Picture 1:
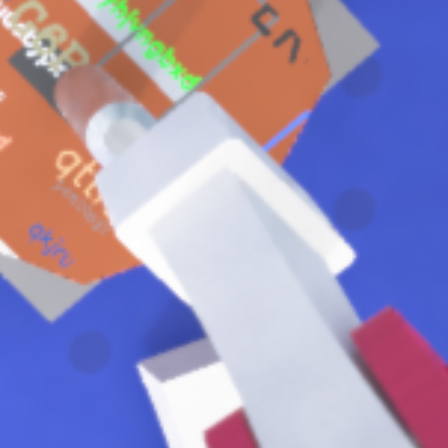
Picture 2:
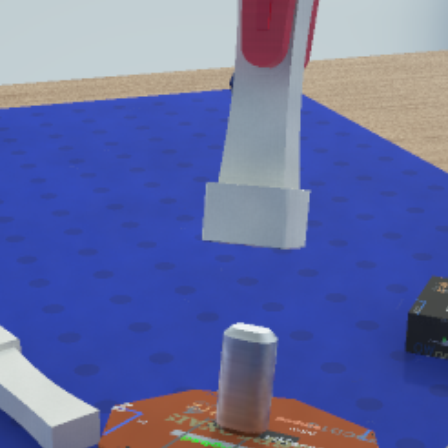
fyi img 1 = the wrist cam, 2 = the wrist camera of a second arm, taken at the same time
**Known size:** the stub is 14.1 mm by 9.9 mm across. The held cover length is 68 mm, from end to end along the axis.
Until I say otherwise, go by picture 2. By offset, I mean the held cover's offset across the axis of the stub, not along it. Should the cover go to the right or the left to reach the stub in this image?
The right

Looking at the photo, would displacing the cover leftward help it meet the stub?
No

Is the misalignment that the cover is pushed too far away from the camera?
No

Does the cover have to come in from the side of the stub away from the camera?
No

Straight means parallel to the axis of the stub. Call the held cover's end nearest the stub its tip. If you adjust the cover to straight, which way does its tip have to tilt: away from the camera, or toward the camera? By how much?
Away from the camera, 7 degrees
